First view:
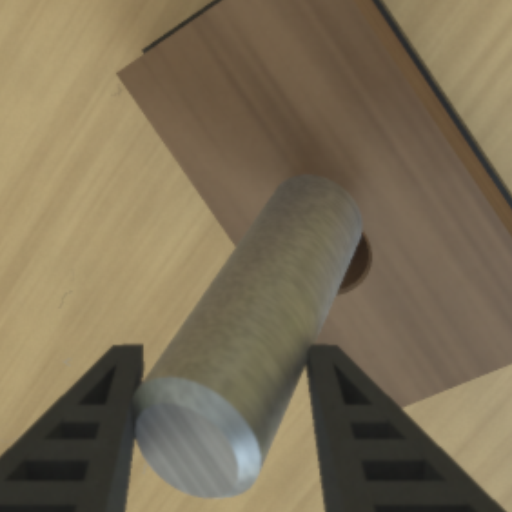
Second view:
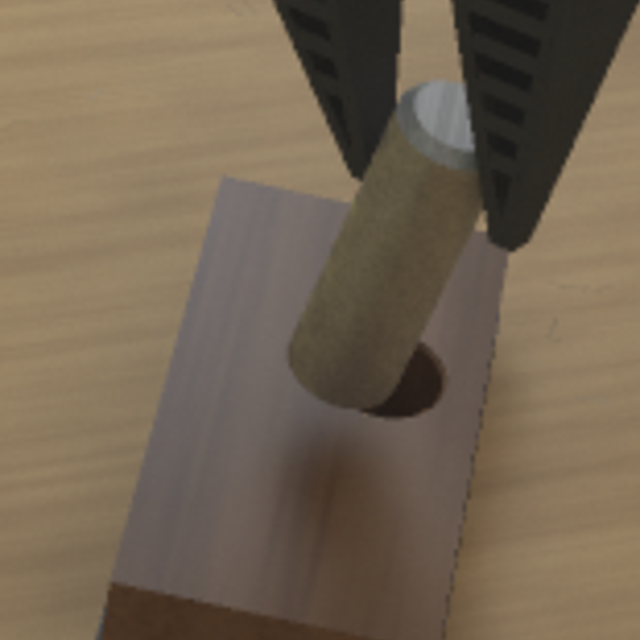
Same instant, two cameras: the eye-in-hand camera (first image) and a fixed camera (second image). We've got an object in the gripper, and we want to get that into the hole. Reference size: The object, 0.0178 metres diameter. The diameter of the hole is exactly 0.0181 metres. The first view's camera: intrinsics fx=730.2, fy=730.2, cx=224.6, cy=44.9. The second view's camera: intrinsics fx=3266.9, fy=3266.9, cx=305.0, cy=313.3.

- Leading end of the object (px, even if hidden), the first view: (318, 212)
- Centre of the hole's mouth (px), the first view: (323, 252)
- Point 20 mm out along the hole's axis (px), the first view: (308, 307)
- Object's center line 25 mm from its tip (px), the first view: (274, 291)
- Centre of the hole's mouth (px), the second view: (386, 373)
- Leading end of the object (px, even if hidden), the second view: (338, 372)
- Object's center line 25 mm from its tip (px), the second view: (389, 266)
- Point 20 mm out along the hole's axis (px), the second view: (406, 284)
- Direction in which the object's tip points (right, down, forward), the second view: [-0.30, 0.65, 0.70]
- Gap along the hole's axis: 9 mm
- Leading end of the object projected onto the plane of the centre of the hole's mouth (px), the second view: (330, 411)
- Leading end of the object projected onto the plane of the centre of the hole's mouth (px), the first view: (324, 193)
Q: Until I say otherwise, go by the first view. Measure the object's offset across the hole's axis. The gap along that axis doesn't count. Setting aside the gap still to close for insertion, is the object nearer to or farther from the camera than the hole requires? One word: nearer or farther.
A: nearer
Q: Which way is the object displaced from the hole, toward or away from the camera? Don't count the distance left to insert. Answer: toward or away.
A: toward
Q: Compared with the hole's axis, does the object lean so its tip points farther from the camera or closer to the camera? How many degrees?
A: 7° closer
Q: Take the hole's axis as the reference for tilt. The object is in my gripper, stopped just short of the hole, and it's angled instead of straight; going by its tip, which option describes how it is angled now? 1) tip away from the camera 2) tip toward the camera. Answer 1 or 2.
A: 2
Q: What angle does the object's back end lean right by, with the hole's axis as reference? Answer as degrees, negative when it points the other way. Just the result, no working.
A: -7
